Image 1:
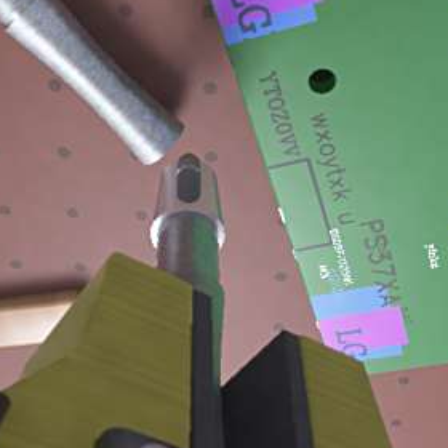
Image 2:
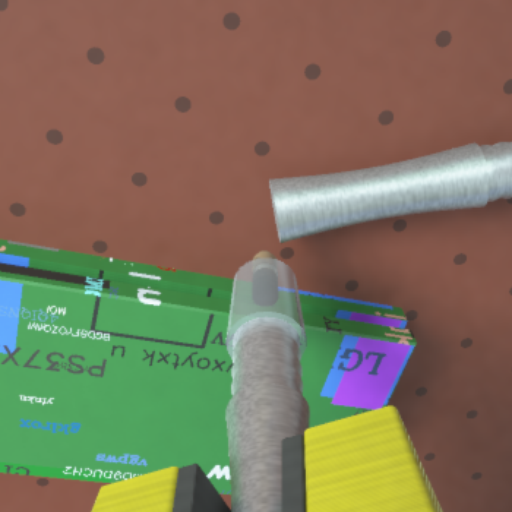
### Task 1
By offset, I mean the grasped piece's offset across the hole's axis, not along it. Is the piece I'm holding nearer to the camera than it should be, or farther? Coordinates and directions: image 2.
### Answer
It's nearer than it should be.
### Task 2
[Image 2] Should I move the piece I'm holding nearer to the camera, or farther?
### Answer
I should move it farther.
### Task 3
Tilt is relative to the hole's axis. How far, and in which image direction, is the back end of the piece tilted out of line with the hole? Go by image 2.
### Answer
6° to the left
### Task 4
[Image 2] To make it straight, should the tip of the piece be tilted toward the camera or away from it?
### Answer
The tip should be tilted 2° away from the camera.
